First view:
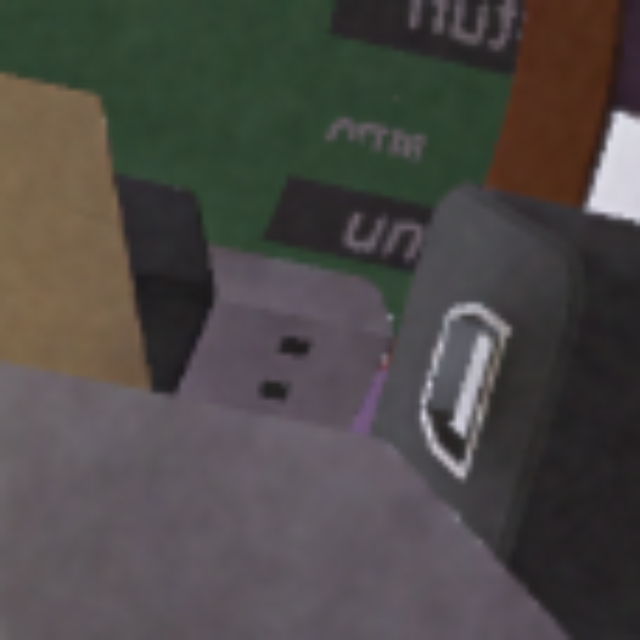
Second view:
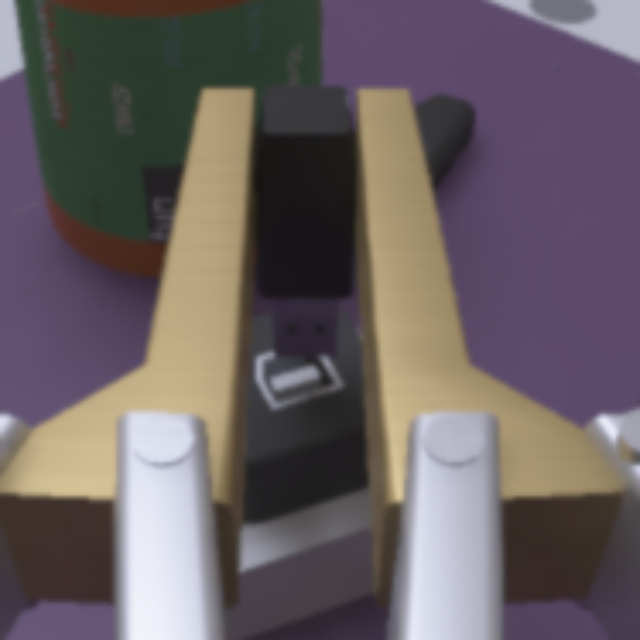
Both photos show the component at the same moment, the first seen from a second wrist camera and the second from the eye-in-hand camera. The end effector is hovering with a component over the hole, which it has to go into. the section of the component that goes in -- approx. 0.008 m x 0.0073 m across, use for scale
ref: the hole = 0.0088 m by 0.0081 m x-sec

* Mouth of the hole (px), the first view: (460, 381)
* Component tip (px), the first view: (362, 348)
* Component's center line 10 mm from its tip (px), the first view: (209, 316)
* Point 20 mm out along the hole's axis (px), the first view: (158, 319)
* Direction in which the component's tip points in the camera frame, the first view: [0.97, 0.21, 0.14]
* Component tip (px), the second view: (305, 339)
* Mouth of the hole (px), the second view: (294, 373)
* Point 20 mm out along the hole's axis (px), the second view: (294, 262)
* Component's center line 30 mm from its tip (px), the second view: (305, 150)
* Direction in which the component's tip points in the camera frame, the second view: [0.00, 0.83, 0.56]
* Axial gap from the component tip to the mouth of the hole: 7.2 mm
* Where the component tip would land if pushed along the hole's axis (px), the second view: (305, 376)
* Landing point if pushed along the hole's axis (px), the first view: (470, 371)
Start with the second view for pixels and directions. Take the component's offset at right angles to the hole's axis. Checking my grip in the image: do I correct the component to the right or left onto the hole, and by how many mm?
Left, 1.4 mm
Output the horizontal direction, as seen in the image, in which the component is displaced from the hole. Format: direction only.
right
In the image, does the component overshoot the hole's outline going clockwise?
Yes.
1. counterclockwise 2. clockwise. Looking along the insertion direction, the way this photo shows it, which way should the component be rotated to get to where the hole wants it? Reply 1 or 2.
1
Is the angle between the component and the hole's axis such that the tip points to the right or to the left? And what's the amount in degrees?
0°
